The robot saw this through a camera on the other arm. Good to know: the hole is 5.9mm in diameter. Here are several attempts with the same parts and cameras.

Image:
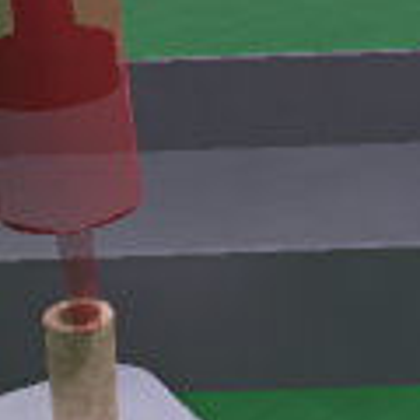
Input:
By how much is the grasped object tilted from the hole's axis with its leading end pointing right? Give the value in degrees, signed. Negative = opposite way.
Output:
4
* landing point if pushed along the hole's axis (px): [88, 337]

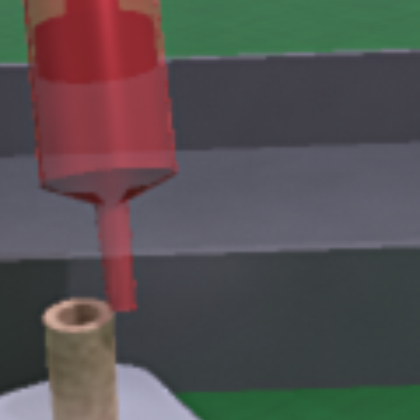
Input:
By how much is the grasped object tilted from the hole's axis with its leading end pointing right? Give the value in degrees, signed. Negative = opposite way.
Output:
2
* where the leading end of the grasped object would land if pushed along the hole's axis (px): [123, 328]

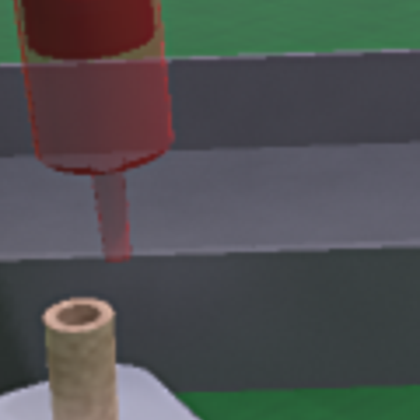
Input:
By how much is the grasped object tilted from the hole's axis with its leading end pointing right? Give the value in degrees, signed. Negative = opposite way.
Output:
3
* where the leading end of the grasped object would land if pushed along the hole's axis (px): [120, 291]

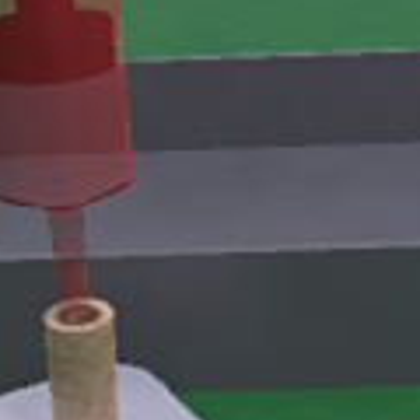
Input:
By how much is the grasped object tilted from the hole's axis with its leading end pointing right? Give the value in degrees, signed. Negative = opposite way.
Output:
1
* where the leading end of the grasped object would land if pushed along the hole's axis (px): [76, 322]

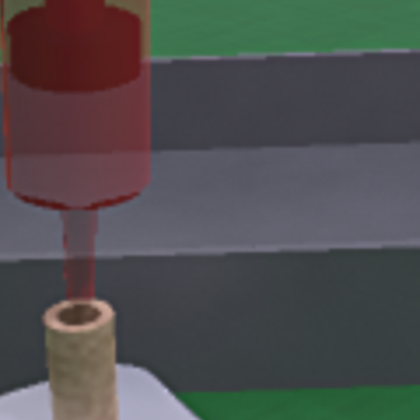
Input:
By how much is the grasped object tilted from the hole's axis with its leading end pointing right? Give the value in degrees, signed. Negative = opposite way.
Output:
-2
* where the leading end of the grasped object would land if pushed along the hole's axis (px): [81, 314]

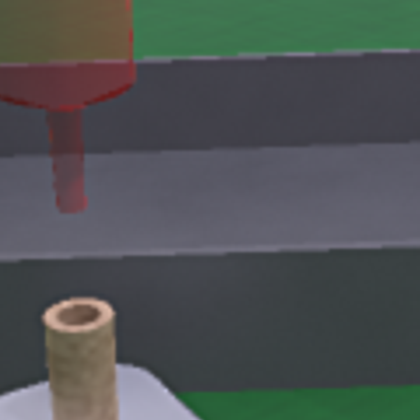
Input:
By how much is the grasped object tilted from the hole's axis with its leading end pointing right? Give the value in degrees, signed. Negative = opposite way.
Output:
0
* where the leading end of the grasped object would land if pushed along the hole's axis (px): [78, 315]

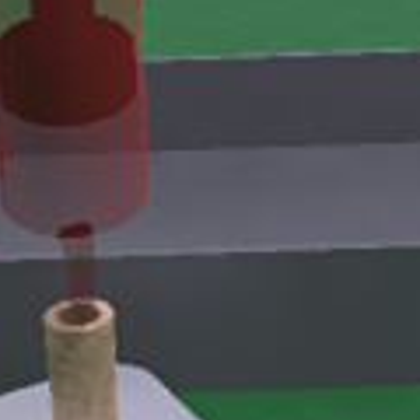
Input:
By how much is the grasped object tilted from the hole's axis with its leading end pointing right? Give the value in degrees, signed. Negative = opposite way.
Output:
0
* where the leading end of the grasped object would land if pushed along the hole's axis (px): [84, 327]

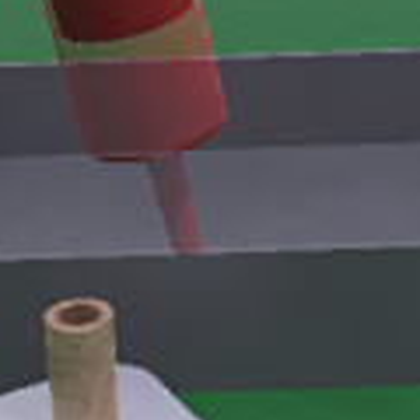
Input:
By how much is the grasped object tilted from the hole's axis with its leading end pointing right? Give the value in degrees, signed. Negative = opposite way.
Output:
11
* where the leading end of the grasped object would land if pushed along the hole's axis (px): [191, 328]
